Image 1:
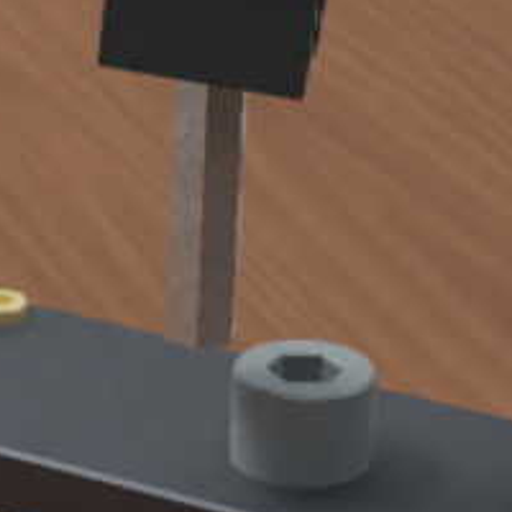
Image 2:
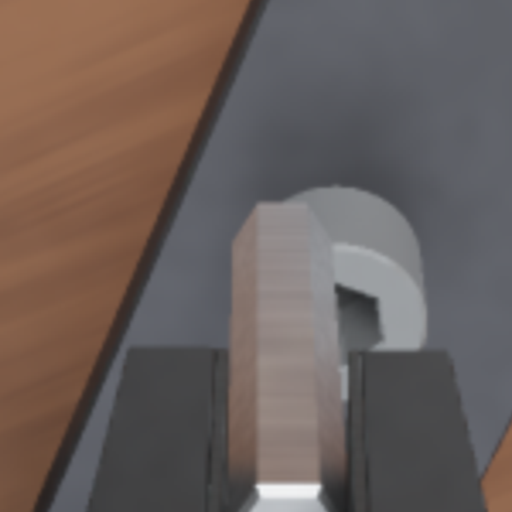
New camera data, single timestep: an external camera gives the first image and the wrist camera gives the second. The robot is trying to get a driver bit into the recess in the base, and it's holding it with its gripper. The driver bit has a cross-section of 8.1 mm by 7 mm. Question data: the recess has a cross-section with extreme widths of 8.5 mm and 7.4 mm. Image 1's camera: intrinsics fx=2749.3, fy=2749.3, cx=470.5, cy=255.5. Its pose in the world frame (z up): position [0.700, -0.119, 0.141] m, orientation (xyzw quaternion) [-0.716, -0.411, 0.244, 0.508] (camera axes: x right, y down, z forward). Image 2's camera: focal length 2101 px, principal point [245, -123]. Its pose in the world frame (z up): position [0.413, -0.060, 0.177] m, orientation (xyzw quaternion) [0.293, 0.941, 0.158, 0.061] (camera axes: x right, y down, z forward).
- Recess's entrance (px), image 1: [305, 367]

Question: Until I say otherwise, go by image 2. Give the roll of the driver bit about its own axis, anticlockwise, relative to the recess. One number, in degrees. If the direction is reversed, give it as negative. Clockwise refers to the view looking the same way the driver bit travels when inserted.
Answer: 21.5
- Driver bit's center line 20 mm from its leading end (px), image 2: [285, 375]
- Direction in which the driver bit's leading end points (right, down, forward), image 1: [-0.07, 0.93, 0.35]
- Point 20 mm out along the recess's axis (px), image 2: [341, 465]
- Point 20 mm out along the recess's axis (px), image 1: [314, 195]
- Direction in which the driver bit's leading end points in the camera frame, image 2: [0.01, -0.34, 0.94]
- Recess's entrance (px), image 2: [336, 326]
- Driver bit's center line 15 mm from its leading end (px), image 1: [206, 205]
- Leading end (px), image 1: [200, 338]
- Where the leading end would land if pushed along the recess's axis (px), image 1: [199, 377]
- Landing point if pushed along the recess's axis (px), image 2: [282, 212]
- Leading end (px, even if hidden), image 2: [282, 238]

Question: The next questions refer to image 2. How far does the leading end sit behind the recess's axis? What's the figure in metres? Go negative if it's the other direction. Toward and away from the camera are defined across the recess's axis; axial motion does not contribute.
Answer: -0.0111
